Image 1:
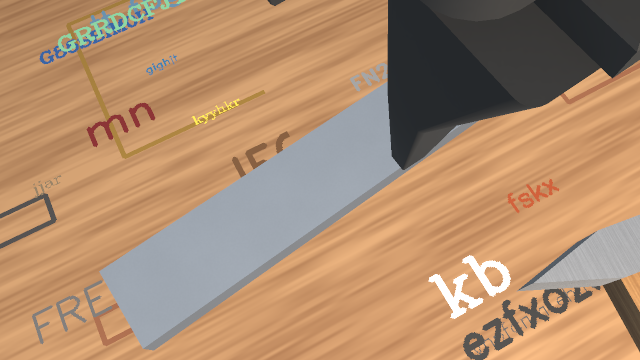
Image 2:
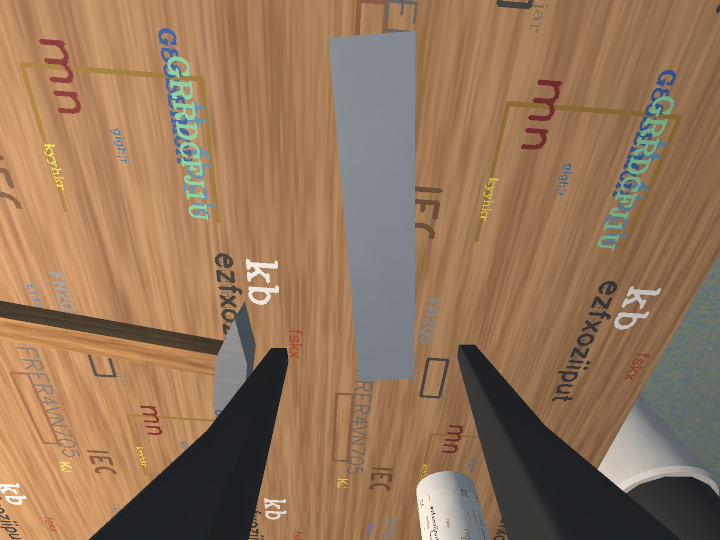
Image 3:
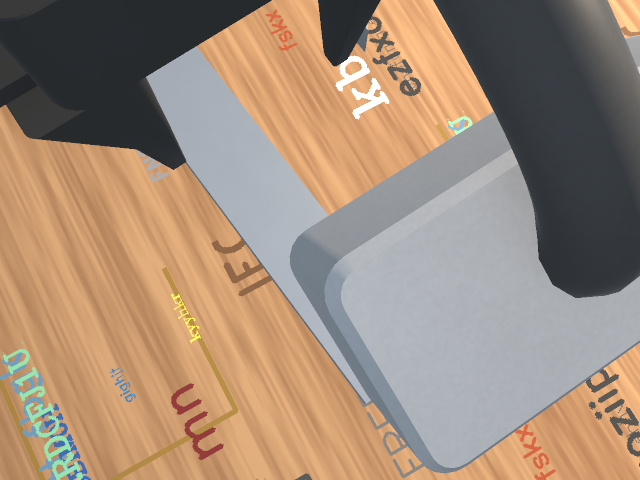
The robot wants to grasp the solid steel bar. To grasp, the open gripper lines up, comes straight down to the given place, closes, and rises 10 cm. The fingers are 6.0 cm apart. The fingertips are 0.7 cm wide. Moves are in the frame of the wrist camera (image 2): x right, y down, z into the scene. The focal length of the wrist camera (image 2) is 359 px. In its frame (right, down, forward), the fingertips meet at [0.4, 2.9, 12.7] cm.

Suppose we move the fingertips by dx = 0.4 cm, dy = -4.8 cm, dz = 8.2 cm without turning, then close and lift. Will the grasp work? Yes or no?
Yes

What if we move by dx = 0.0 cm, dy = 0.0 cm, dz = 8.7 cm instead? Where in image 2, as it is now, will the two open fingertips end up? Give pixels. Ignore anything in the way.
[316, 320] and [417, 318]

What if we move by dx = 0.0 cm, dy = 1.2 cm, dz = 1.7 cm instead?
[296, 373] and [446, 371]

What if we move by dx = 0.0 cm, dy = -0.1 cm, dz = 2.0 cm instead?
[297, 339] and [444, 336]

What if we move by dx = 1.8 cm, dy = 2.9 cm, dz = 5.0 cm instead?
[345, 388] and [467, 386]

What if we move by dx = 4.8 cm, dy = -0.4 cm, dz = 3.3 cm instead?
[408, 326] and [544, 324]

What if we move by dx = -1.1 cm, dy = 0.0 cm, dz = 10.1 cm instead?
[301, 316] and [396, 314]

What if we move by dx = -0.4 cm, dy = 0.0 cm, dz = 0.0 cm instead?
[275, 354] and [445, 351]
